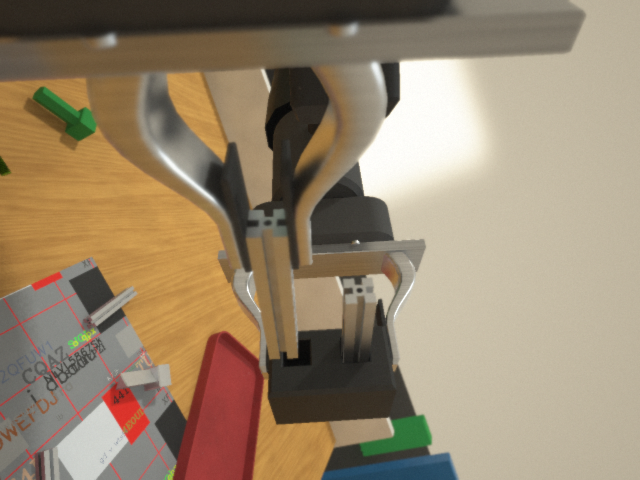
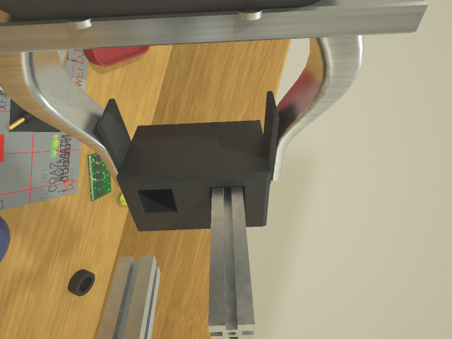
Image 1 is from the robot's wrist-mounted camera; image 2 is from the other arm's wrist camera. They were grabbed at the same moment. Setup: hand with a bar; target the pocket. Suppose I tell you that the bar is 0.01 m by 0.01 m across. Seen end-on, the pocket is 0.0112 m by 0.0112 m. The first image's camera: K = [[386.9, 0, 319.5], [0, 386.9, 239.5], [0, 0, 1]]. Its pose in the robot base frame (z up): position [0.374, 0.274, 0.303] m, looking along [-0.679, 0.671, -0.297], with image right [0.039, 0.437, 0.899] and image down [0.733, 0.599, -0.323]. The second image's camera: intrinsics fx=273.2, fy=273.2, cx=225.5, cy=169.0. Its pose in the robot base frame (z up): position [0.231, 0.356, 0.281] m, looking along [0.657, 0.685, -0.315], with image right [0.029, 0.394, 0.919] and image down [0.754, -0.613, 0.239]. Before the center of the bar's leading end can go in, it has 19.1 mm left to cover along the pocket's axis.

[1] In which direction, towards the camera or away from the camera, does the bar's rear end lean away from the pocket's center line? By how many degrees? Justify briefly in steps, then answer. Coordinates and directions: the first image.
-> If it were straight, the bar would be seen about 28° from end-on
It's seen about 29° from end-on
Its rear end leans 29 - 28 = 1° away from the camera, so its tip points towards the camera
Final answer: away, 1°
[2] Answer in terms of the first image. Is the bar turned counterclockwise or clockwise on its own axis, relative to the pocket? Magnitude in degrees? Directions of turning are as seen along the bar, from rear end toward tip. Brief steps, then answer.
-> Across its tip, its midline runs from (270, 346) to (297, 345)
Matched to the pocket, that would run from (270, 346) to (297, 345)
So it's rolled about 0°
Final answer: 0°
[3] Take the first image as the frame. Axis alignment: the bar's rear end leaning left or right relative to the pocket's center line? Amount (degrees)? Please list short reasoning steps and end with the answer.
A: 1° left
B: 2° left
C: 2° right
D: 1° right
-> Tip at (284, 345)
50 mm back along its center line: (271, 252)
If it were straight, that would be at (266, 255)
The difference has a component of 6.2 px right
At about 3.78 px/mm, that's 6.2 / 3.78 = 1.6 mm
Its rear end leans asin(1.6 / 50) = 2° that way, so its tip points left
Final answer: C
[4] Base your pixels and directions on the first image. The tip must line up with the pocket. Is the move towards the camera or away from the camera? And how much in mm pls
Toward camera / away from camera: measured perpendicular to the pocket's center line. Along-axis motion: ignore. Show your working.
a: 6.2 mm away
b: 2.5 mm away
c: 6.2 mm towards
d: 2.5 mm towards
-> The first image: tip at (284, 345), pocket at (296, 352)
The second image: tip at (141, 265), pocket at (157, 202)
Let g be the gap along the axis, d the offset away from the first image's camera, and s the offset to the right in the first image
s ≈ -4.2 mm
In the first image it looks 3.0 mm out along the axis: 0.45 g + 0.89 d + 0.03 s = 3.0
In the second image it looks 19.4 mm out along the axis: 0.76 g - 0.57 d - 0.32 s = 19.4
Solving: g = 19.1 mm, d = -6.2 mm
Final answer: a
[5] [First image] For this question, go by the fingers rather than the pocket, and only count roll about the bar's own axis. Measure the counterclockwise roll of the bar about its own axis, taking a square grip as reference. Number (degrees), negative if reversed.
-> 0
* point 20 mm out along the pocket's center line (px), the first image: (292, 327)
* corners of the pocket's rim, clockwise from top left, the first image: (282, 340), (309, 338), (310, 364), (282, 366)
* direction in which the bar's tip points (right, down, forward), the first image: [0.00, 0.70, 0.72]
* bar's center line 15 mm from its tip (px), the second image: (130, 317)
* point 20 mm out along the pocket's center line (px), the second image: (145, 254)
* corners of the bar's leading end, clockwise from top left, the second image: (119, 256), (153, 254), (160, 272), (128, 274)
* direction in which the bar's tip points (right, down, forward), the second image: [-0.05, -0.64, 0.77]
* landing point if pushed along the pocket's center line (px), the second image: (152, 215)
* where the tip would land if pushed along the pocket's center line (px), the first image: (288, 368)
